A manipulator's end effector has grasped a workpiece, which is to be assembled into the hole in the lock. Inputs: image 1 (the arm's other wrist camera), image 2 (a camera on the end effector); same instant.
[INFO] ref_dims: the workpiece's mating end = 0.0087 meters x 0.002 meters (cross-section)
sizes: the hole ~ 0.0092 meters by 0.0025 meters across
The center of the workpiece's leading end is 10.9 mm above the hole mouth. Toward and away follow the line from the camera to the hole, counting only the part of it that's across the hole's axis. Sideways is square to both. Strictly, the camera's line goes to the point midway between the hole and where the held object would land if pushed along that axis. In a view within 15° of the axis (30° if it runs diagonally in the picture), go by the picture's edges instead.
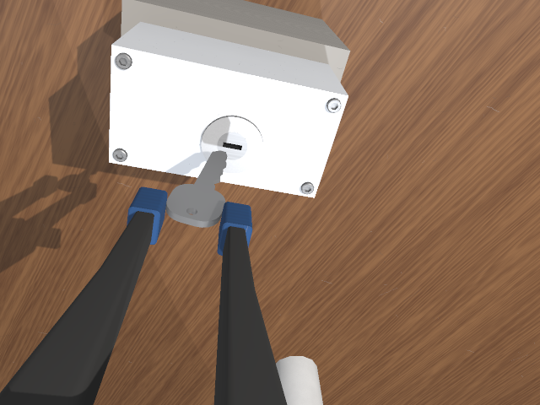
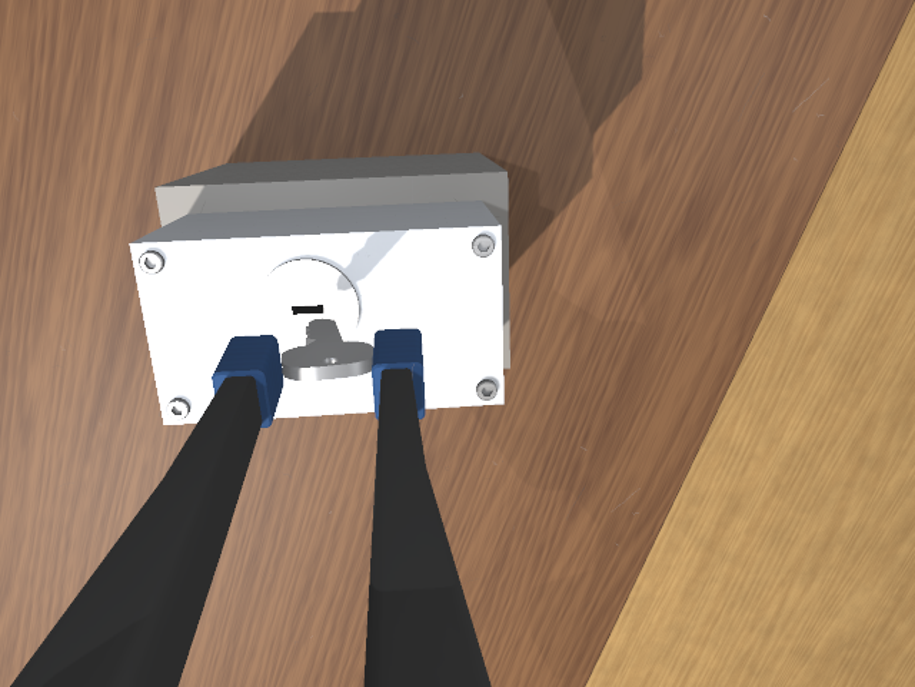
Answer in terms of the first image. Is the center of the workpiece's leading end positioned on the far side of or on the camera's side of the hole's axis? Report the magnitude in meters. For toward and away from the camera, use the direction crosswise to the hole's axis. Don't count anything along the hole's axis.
0.0012 m to the camera's side

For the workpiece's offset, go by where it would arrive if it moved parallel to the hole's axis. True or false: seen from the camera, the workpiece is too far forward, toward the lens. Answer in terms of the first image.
True

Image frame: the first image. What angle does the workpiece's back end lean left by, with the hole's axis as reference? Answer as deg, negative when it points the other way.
11

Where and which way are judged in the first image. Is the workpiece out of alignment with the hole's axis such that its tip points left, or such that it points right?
Right

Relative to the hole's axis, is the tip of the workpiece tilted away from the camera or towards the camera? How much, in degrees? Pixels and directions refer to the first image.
4° towards

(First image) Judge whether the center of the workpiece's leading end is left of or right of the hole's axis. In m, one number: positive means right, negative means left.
-0.0042

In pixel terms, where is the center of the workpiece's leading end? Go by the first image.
[222, 153]

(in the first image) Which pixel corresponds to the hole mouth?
[232, 146]

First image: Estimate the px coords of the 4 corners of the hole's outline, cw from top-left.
[223, 142], [242, 145], [241, 150], [222, 146]

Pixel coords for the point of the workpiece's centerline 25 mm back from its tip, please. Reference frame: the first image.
[208, 181]

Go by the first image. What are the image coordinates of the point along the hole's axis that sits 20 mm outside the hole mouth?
[231, 165]

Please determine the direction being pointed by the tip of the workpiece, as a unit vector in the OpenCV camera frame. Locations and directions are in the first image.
[0.15, -0.57, 0.81]

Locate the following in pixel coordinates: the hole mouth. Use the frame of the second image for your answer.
[307, 309]

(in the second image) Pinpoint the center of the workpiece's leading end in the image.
[318, 322]

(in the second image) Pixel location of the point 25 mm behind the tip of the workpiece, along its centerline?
[324, 343]

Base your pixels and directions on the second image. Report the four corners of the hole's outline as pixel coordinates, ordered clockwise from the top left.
[291, 306], [323, 304], [324, 313], [292, 314]

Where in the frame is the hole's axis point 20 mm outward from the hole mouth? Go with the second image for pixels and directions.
[298, 330]

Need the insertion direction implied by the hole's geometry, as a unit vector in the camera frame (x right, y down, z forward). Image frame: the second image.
[-0.07, -0.32, 0.94]

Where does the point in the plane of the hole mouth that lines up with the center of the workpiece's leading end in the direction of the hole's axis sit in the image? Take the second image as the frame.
[322, 311]

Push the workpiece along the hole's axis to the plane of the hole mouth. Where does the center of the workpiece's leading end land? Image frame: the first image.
[223, 143]
